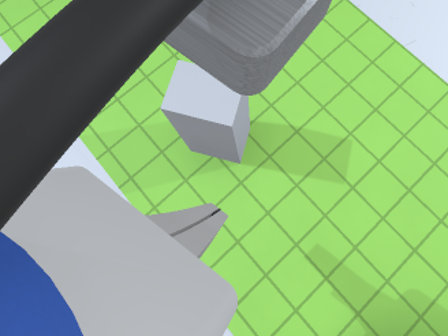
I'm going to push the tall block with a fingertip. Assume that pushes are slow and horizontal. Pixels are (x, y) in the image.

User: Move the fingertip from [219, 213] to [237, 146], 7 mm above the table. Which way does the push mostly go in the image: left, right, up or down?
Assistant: up

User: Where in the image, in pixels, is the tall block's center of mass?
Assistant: [214, 120]

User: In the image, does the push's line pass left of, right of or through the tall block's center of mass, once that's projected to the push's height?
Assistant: Right of it

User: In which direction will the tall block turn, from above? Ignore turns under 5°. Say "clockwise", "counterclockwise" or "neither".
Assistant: counterclockwise
